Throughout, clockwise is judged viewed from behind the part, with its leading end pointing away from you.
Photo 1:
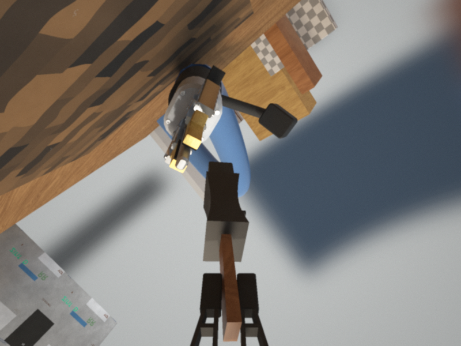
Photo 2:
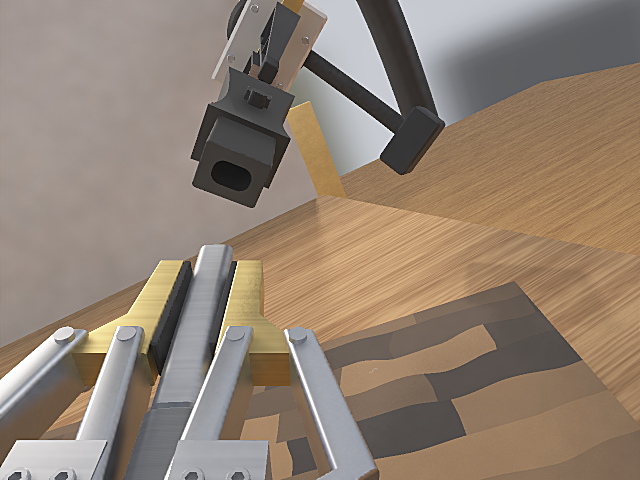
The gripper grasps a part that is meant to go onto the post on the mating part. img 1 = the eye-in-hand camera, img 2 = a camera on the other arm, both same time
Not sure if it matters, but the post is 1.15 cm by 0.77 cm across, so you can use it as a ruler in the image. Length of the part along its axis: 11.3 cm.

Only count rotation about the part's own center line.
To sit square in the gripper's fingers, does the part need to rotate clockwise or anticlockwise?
Anticlockwise

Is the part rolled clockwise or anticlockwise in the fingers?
Clockwise
